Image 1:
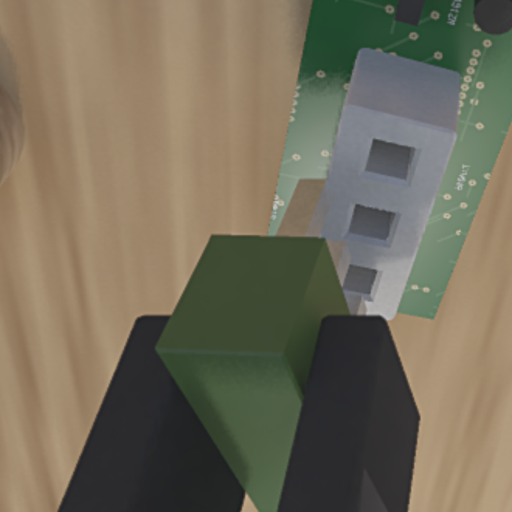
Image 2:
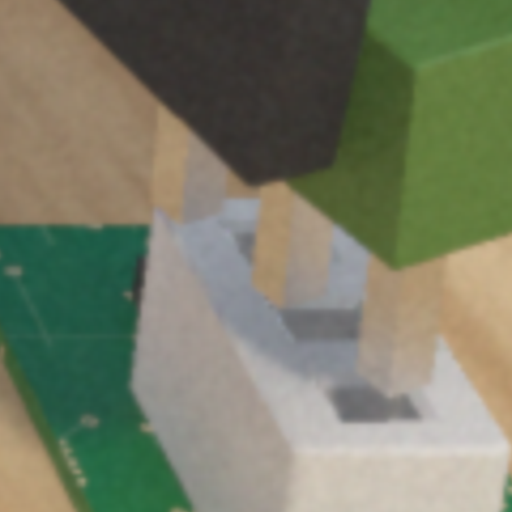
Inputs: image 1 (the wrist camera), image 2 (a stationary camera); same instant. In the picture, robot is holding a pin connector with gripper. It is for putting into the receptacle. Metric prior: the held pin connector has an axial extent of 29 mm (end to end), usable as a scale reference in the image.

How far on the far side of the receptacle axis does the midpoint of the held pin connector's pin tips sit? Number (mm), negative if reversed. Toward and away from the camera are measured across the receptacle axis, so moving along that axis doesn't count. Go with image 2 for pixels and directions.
-4
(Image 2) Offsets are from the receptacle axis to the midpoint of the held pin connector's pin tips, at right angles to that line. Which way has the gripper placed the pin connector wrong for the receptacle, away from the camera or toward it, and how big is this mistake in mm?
Toward the camera, 4 mm.
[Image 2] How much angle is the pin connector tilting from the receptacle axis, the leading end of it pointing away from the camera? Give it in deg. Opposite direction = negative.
8
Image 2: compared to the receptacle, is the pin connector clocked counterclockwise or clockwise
counterclockwise
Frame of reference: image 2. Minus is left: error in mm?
-3 mm
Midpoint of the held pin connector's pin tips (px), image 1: [336, 249]
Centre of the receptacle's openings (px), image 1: [370, 226]
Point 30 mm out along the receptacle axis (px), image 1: [337, 406]
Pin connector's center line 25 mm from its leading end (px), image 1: [280, 411]
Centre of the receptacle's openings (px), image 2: [327, 317]
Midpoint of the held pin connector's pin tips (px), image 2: [288, 290]
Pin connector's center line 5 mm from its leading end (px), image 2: [294, 228]
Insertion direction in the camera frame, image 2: [-0.09, 0.87, 0.48]
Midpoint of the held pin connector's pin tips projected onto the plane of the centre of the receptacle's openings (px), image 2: [282, 334]
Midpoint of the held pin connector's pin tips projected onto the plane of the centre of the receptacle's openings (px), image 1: [339, 233]
